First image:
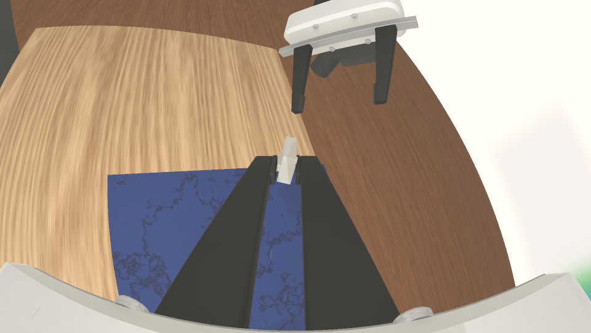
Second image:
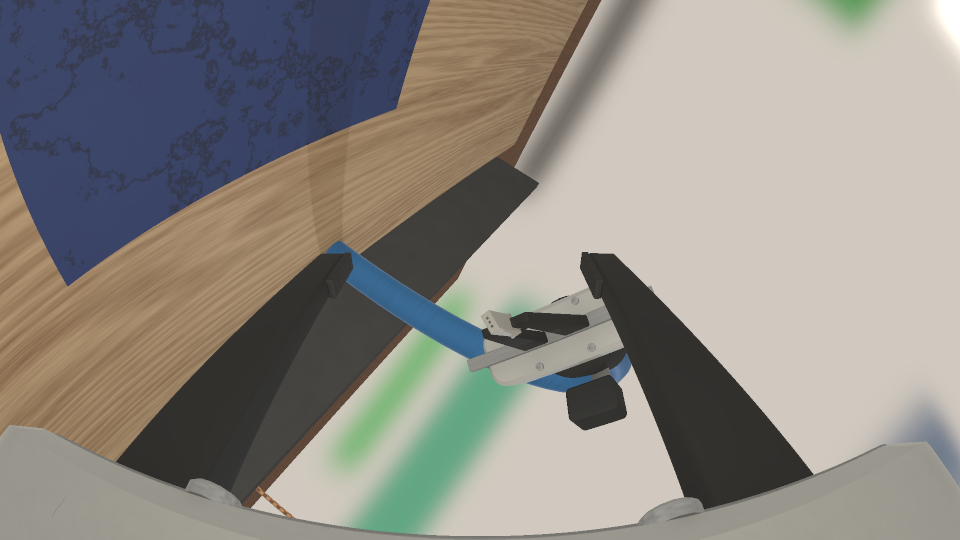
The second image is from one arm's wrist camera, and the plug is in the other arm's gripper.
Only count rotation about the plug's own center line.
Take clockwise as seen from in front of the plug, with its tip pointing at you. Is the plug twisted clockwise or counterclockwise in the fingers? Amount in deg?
counterclockwise, 15°

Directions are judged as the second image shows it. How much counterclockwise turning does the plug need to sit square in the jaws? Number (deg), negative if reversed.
-15

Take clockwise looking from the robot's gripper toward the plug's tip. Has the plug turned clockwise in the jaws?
yes
